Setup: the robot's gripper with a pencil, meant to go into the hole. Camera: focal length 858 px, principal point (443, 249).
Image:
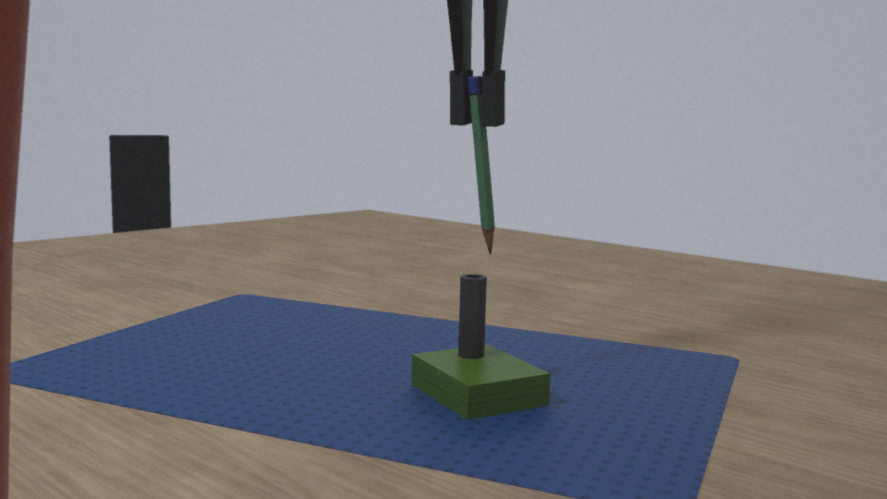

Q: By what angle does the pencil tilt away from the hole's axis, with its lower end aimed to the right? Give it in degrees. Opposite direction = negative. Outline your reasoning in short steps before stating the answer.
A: Lower end at (490, 254)
50 mm back along its center line: (483, 170)
If it were straight, that would be at (493, 170)
The difference has a component of 10.3 px to the left
At about 1.71 px/mm, that's 10.3 / 1.71 = 6.0 mm
Its top leans asin(6.0 / 50) = 7° that way, so its lower end points to the right
Final answer: 7
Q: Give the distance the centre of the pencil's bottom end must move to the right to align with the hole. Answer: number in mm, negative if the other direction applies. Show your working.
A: Lower end at (490, 254), hole at (473, 276)
Gap along the axis ≈ 11.1 mm
Pushed straight in, it lands at (489, 272)
Its miss has a component of 16.0 px to the right
Scale that way ≈ 1.69 px/mm
Offset = 16.0 / 1.69 = 9.5 mm
Final answer: -9.5
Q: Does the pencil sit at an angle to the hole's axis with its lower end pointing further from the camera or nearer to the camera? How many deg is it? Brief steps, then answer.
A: If it were straight, the pencil would be seen about 81° from end-on
It's seen about 79° from end-on
Its top leans 81 - 79 = 2° nearer to the camera, so its lower end points further from the camera
Final answer: 2° further
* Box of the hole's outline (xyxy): [465, 274, 481, 277]
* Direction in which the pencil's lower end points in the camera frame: [0.10, 0.98, 0.19]
